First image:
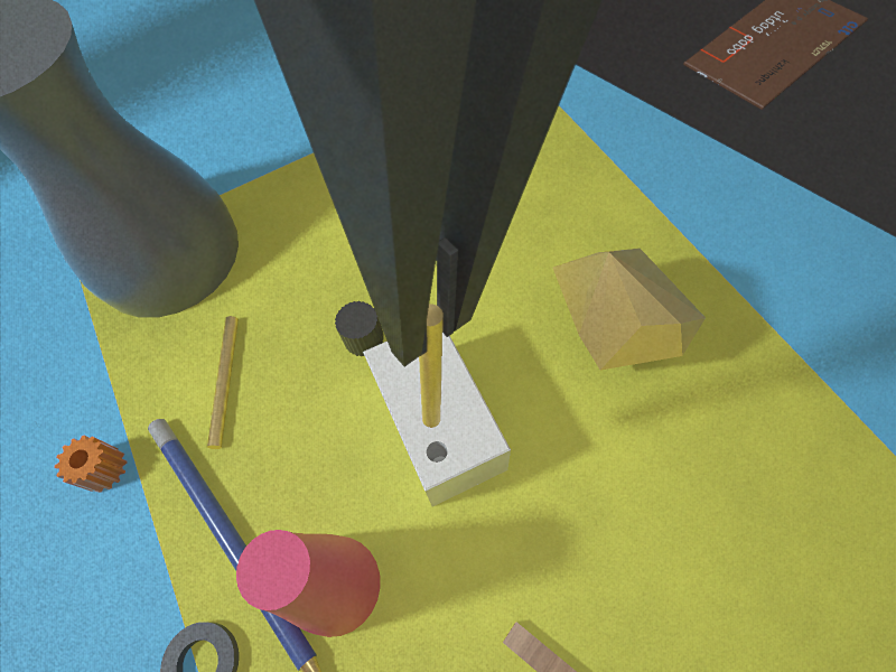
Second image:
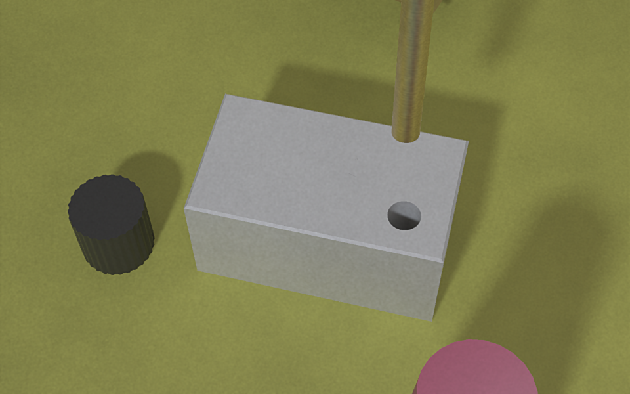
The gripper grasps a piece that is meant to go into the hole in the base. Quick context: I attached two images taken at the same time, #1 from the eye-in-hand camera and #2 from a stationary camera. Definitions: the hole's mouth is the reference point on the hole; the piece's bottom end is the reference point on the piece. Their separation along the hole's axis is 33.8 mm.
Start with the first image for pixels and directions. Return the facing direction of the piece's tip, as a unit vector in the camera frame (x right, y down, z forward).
[0.00, 0.50, 0.87]
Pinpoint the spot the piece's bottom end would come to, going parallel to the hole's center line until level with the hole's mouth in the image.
(438, 445)
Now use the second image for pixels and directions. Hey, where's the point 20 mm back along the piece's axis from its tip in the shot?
(411, 70)
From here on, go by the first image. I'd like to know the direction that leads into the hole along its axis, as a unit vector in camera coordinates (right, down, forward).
[0.07, 0.45, 0.89]
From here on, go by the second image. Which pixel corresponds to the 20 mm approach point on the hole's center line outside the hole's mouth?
(409, 172)
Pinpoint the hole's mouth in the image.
(404, 215)
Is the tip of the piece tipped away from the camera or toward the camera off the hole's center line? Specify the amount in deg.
toward, 5.5°
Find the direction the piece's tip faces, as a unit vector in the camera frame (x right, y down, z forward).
[0.01, 0.60, 0.80]
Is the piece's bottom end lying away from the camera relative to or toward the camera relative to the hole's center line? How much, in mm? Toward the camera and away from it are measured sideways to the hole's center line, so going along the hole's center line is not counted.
away, 1.8 mm
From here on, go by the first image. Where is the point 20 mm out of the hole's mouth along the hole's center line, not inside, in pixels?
(432, 437)
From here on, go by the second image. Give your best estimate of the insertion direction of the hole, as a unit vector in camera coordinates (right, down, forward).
[0.01, 0.52, 0.85]
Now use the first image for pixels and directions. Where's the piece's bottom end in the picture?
(431, 418)
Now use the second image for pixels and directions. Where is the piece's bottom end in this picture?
(405, 132)
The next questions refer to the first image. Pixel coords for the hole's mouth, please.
(436, 451)
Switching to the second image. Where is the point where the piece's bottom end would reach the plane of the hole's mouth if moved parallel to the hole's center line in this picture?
(397, 208)
